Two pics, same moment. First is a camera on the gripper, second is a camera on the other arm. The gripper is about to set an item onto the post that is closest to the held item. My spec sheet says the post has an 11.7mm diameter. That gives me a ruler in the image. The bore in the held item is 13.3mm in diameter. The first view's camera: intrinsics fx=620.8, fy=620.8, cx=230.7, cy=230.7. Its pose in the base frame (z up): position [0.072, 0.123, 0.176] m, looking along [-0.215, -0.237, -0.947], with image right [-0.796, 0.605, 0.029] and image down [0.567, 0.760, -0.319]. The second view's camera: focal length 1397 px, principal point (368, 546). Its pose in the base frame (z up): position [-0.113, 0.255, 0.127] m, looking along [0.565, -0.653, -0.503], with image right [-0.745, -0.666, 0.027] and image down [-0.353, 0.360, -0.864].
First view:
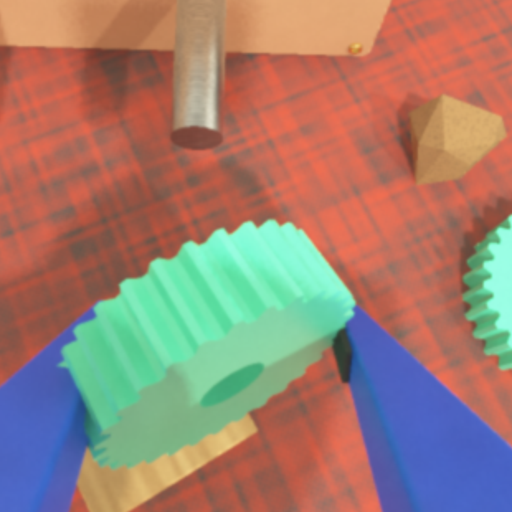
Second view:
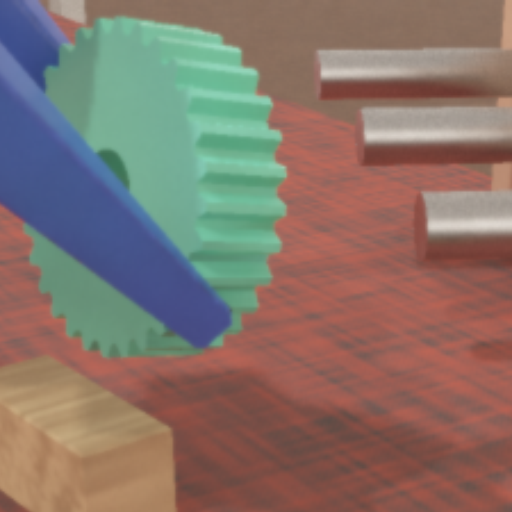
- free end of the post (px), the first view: (196, 138)
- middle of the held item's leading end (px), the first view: (191, 316)
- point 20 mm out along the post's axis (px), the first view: (193, 224)
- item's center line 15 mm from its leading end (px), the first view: (232, 384)
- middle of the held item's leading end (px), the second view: (183, 196)
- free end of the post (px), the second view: (420, 227)
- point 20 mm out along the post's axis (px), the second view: (306, 230)
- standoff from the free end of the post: 40.6 mm
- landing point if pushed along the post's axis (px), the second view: (422, 190)
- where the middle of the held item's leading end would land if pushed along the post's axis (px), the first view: (198, 124)

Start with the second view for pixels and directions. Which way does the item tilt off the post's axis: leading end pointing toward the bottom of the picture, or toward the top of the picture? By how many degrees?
down, 3 degrees

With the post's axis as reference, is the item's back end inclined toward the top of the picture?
yes

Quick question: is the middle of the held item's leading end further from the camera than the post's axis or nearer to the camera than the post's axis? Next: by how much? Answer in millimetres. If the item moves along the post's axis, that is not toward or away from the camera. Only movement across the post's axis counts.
nearer, 2.4 mm

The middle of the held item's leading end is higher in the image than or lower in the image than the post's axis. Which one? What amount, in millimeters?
higher, 6.1 mm

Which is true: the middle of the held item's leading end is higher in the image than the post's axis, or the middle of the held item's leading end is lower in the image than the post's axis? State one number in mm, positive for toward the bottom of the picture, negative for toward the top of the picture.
-6.1

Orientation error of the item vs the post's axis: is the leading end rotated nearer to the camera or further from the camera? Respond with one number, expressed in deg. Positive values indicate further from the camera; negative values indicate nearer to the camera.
34

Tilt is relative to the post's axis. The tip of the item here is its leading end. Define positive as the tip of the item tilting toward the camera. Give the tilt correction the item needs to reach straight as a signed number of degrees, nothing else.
34

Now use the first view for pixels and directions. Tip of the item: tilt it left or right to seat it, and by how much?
Right by 30°

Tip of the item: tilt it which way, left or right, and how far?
30° to the right

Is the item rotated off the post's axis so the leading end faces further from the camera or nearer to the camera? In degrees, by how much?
further, 16 degrees

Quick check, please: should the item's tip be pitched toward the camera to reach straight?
Yes
